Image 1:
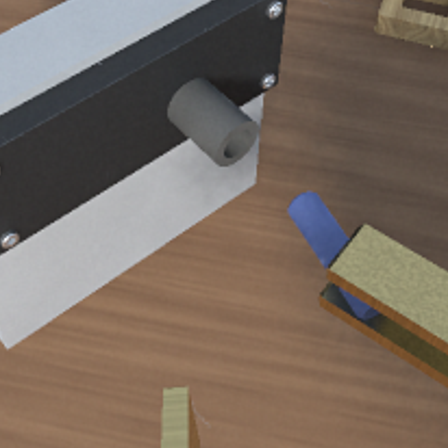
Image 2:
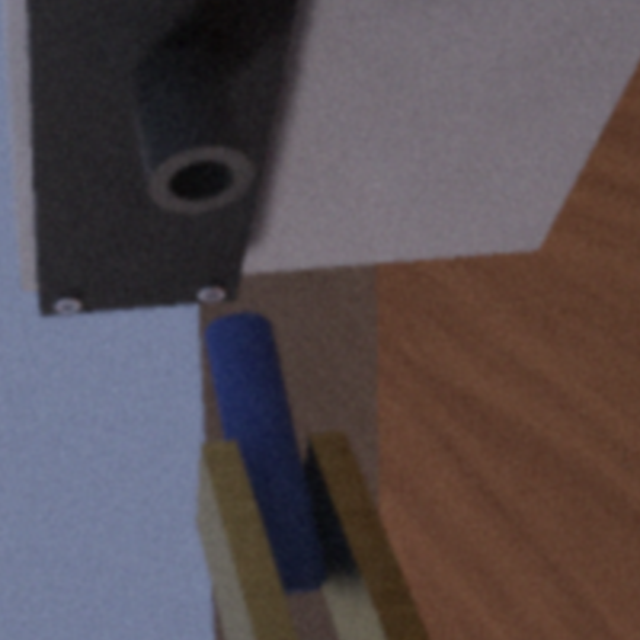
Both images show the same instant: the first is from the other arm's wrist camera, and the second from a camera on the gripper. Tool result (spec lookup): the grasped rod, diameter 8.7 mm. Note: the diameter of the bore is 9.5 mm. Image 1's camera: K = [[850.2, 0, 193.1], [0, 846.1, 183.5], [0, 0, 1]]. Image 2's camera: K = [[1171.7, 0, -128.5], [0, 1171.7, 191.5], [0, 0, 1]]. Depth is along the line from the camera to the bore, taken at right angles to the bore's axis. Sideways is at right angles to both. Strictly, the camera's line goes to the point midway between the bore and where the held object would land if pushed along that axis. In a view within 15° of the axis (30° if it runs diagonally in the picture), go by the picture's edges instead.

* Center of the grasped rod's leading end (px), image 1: [301, 201]
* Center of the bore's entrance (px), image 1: [237, 144]
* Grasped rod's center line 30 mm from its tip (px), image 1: [365, 294]
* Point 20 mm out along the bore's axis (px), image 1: [289, 190]
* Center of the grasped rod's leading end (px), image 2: [236, 321]
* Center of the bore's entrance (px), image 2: [200, 181]
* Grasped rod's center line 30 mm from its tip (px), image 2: [283, 553]
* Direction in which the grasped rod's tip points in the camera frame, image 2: [-0.06, -0.90, 0.43]
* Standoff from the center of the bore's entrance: 24 mm
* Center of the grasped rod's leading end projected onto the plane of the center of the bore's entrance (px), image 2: [202, 180]
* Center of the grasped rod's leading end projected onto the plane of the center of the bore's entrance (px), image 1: [237, 144]
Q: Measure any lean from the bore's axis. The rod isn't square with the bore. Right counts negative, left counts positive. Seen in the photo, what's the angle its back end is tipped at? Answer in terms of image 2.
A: 2°
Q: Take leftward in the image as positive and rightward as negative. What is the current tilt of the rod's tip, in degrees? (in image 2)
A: -2°
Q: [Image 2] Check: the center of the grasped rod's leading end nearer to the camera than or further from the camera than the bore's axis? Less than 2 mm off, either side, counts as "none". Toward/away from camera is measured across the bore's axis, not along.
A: none
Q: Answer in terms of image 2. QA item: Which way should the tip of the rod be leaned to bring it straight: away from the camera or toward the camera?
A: The tip should be leaned 13° away from the camera.
